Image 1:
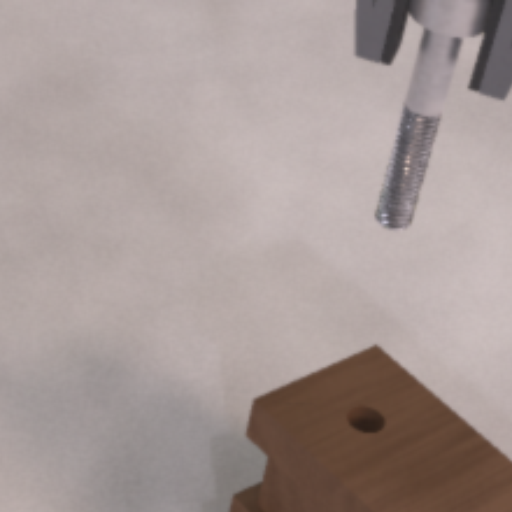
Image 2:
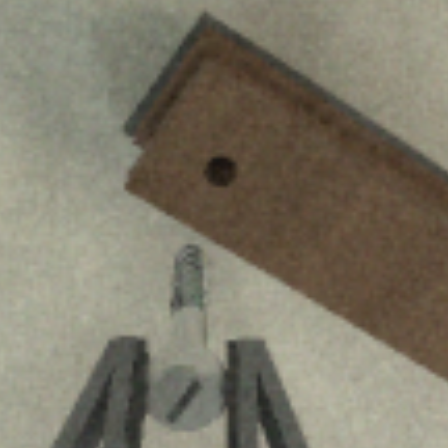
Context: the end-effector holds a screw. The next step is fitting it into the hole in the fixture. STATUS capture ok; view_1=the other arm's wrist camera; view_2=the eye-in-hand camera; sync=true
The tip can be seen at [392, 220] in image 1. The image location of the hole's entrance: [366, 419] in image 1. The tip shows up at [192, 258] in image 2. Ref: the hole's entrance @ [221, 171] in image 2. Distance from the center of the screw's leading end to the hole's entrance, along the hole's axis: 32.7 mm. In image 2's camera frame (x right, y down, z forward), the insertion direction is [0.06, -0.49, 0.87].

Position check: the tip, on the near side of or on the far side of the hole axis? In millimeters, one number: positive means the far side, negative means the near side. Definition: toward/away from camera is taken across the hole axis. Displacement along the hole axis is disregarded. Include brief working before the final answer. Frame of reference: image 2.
Image 2: tip at [192, 258], hole at [221, 171]
Image 1: tip at [392, 220], hole at [366, 419]
Let g be the gap along the axis, d the offset away from image 2's camera, and s the offset to the right in image 2
s ≈ -4.0 mm
In image 2 it looks 12.1 mm out along the axis: 0.41 g + 0.91 d + 0.03 s = 12.1
In image 1 it looks 25.7 mm out along the axis: 0.76 g - 0.65 d - 0.05 s = 25.7
Solving: g = 32.5 mm, d = -1.2 mm
=> -1.2
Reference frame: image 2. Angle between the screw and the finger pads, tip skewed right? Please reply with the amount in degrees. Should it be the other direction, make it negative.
0
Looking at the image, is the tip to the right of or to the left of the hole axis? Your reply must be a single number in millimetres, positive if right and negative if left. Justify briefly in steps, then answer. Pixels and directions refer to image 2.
Tip at [192, 258], hole at [221, 171]
Gap along the axis ≈ 32.7 mm
Pushed straight in, it lands at [197, 164]
Its miss has a component of 24.1 px left
Scale that way ≈ 5.99 px/mm
Offset = 24.1 / 5.99 = 4.0 mm
=> -4.0
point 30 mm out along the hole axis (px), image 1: [414, 252]
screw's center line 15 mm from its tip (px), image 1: [420, 119]
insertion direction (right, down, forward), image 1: [-0.15, 0.66, 0.73]
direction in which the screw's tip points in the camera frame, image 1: [-0.15, 0.66, 0.73]
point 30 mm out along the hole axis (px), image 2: [220, 257]
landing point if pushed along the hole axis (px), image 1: [342, 405]
